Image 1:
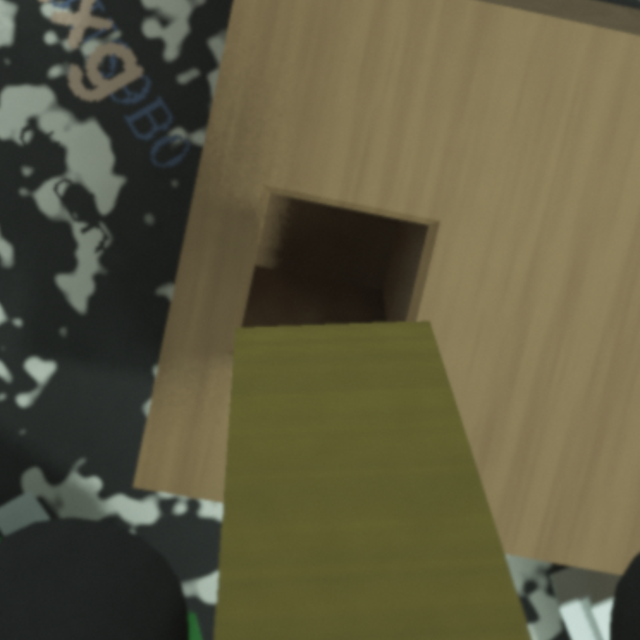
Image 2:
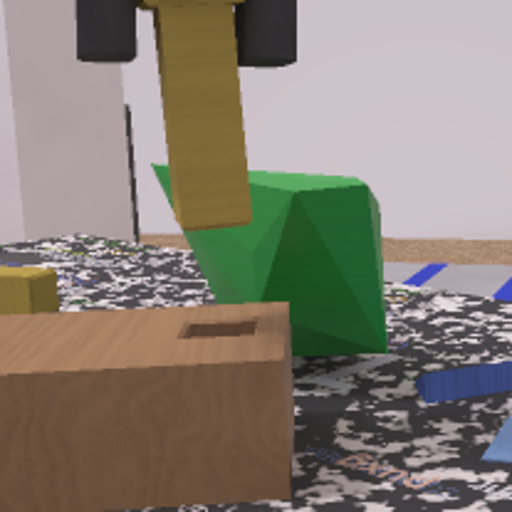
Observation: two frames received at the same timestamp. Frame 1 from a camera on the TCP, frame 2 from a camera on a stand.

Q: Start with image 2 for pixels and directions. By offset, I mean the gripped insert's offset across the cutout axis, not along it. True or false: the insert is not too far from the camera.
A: False

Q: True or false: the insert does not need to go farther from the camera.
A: True

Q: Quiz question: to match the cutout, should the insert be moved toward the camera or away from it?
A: Toward it

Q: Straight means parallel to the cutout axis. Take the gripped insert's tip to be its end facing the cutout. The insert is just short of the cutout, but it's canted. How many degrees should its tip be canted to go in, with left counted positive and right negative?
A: +2°

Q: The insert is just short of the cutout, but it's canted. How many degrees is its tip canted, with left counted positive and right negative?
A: -2°

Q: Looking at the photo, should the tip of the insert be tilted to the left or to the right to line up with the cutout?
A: To the left.
